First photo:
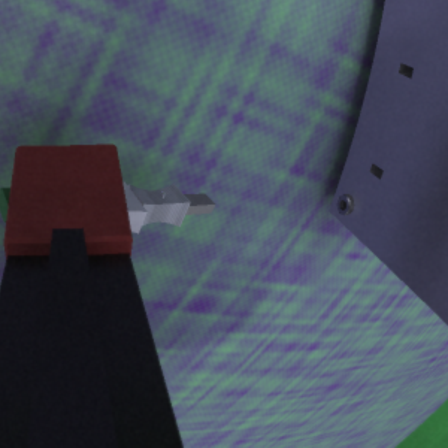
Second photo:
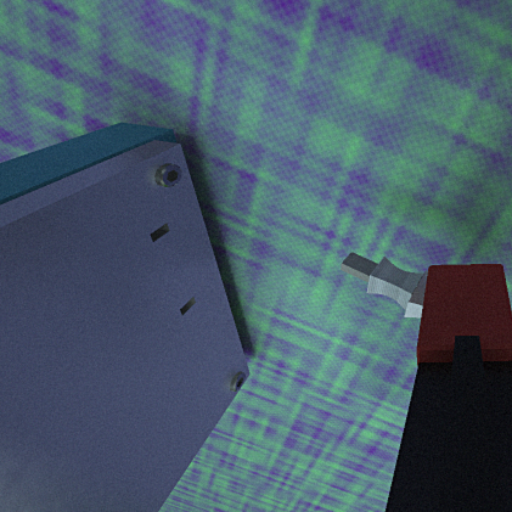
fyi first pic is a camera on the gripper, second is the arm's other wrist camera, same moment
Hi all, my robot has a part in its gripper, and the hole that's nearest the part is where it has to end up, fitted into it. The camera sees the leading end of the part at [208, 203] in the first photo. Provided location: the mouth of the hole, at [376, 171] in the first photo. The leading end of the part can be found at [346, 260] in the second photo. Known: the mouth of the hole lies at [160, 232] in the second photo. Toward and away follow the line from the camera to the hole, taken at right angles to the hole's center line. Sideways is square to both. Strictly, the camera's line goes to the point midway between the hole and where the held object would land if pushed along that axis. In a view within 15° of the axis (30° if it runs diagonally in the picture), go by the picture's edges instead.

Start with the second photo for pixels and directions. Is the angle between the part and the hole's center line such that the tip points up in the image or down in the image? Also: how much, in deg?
up, 14 degrees
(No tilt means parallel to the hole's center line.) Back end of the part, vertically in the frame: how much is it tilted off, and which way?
14°, down
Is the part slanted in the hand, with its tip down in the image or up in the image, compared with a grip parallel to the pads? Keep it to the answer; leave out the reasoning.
up
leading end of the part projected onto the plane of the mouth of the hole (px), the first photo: [376, 176]
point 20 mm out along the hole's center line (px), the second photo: [241, 245]
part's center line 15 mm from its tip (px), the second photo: [407, 288]
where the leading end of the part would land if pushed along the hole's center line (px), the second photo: [156, 230]
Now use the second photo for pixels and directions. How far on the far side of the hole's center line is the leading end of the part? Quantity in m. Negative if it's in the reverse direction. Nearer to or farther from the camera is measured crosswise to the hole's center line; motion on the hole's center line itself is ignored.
-0.0012
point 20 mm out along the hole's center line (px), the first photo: [312, 183]
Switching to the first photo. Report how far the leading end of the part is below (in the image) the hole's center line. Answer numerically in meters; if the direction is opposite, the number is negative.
0.0012
